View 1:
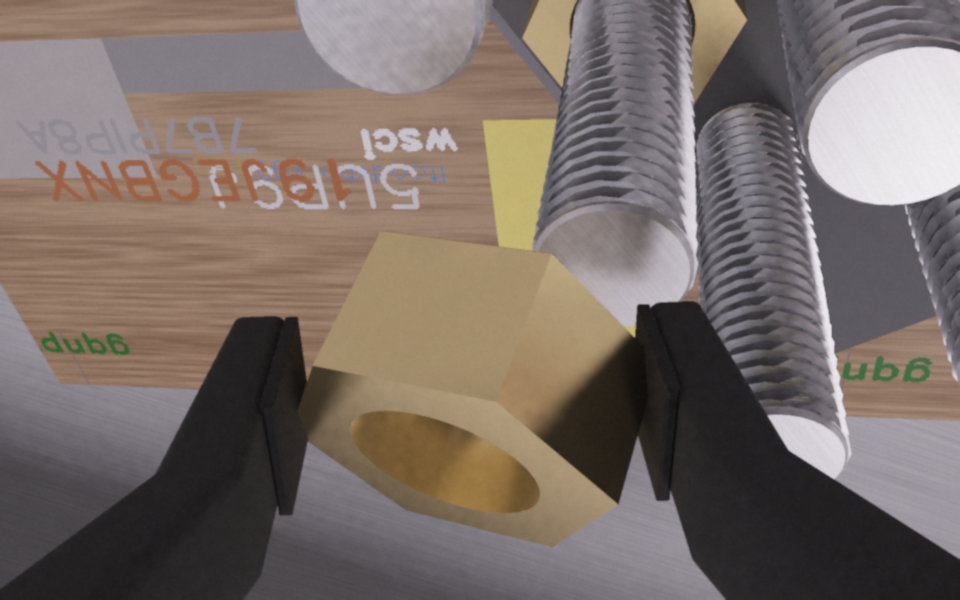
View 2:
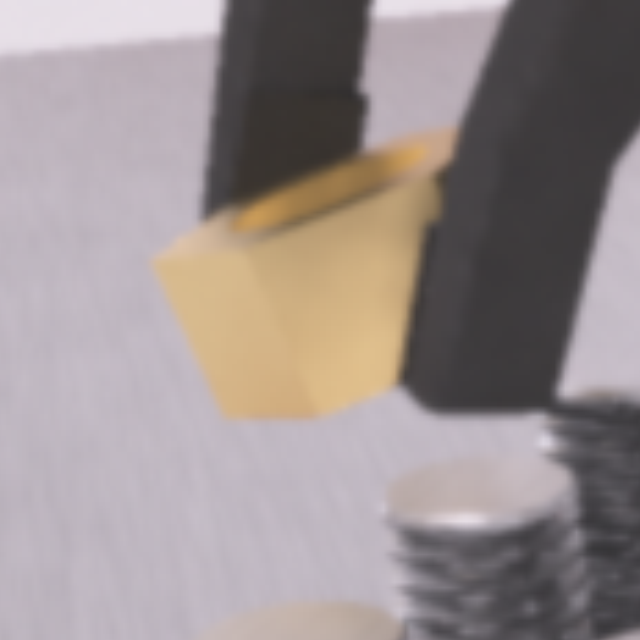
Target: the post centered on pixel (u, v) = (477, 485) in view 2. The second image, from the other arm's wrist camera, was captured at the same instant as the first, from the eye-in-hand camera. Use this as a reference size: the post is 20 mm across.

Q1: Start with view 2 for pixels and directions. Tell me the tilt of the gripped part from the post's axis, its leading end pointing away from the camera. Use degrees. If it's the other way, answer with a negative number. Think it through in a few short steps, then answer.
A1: If it were straight, the gripped part would be seen about 74° from end-on
It's seen about 79° from end-on
Its rear end leans 79 - 74 = 5° away from the camera, so its leading end points towards the camera
Answer: -5

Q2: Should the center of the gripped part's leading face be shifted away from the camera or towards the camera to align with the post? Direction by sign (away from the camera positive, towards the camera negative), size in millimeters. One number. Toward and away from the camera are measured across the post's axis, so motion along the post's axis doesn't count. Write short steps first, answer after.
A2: View 2: leading end at [399, 350], post at [477, 485]
View 1: leading end at [496, 331], post at [611, 271]
Let g be the gap along the axis, d the offset away from view 2's camera, and s the offset to the right in view 2
s ≈ -6.1 mm
In view 2 it looks 14.0 mm out along the axis: 0.95 g + 0.32 d = 14.0
In view 1 it looks -12.3 mm across the axis (right is positive): -0.89 d + 0.45 s = -12.3
Solving: g = 11.1 mm, d = 10.7 mm
Answer: -10.7

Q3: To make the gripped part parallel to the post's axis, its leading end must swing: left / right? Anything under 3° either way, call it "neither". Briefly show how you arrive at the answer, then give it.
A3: Leading end at [399, 350]
10 mm back along its center line: [358, 256]
If it were straight, that would be at [386, 251]
The difference has a component of 29.2 px left
At about 10.34 px/mm, that's 29.2 / 10.34 = 2.8 mm
Its rear end leans asin(2.8 / 10) = 16° that way, so its leading end points right
Answer: left

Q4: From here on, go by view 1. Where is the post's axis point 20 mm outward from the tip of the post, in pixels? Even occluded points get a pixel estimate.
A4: [601, 397]

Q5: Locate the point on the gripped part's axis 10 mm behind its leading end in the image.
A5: [466, 407]

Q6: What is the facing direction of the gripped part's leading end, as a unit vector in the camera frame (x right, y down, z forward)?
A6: [0.33, -0.79, 0.52]

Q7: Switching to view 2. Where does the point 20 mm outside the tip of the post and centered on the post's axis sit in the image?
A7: [455, 285]

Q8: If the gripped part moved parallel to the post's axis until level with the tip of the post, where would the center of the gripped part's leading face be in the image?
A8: [412, 457]

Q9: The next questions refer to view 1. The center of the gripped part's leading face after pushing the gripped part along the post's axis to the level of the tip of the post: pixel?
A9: [509, 267]
